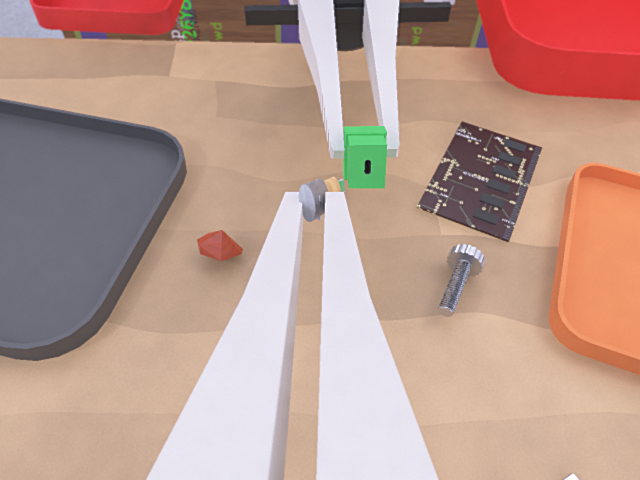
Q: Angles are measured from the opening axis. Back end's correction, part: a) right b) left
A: a
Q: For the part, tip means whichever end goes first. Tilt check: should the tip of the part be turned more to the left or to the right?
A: left
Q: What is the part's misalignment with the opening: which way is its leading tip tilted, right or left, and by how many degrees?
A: Right, 12 degrees
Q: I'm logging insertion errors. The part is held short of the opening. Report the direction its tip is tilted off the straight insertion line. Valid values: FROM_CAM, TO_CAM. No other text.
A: FROM_CAM
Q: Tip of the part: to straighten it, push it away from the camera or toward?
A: Toward
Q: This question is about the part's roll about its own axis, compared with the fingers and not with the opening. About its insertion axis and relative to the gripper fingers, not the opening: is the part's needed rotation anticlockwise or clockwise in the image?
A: clockwise
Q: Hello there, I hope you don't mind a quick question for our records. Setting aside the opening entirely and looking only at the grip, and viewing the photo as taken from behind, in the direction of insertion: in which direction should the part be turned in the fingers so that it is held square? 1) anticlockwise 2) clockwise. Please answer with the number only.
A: 2
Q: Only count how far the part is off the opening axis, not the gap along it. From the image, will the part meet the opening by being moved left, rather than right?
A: No
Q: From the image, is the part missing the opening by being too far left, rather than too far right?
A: Yes
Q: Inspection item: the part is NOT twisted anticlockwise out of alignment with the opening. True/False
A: False
